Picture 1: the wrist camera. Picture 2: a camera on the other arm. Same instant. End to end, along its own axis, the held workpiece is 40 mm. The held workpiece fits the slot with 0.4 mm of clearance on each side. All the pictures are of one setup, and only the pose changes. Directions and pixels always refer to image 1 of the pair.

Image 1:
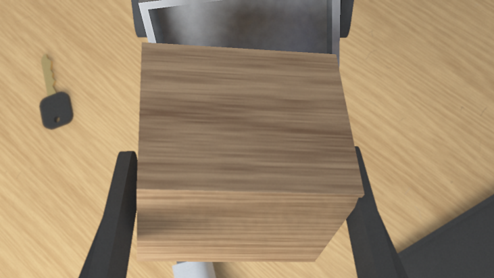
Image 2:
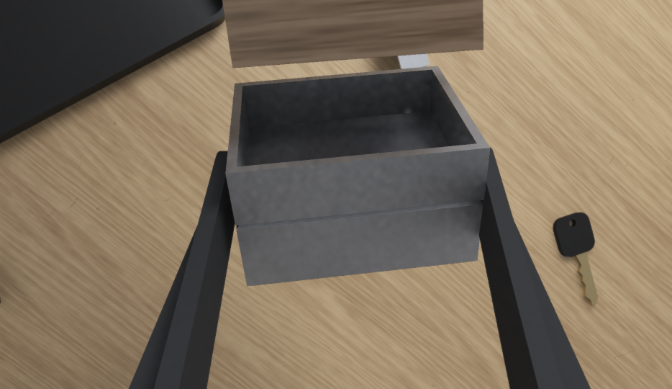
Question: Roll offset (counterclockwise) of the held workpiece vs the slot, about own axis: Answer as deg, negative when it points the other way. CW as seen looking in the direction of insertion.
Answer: -15
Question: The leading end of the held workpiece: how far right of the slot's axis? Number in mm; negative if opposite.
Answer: -4.9
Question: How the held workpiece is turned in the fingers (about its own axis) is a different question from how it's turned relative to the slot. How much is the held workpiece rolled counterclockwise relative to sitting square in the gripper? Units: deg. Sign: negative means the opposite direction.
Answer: -10
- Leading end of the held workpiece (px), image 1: (230, 97)

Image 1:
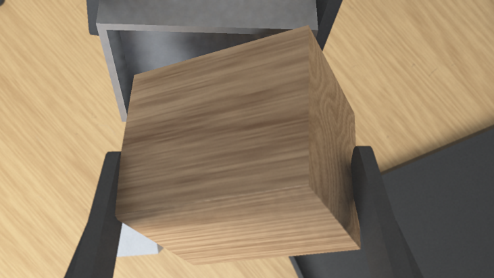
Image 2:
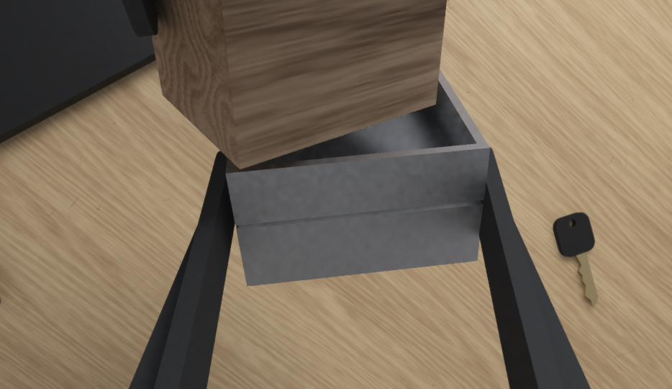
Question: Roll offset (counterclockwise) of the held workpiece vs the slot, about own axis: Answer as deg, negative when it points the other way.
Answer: 29
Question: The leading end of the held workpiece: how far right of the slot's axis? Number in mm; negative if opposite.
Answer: 11.0
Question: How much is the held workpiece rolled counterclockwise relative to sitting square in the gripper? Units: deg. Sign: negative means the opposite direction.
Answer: 25
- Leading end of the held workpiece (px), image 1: (247, 94)

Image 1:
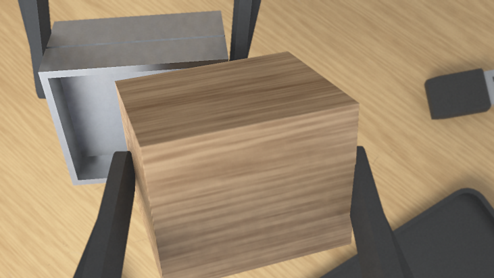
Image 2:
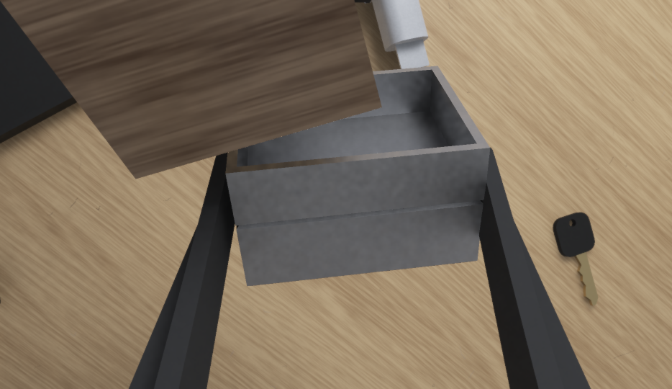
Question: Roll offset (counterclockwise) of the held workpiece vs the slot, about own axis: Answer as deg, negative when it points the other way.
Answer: 0
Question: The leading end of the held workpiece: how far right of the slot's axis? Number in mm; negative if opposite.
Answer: 19.3
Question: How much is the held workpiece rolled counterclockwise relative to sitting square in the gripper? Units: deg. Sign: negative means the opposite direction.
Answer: 3
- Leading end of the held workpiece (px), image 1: (210, 130)
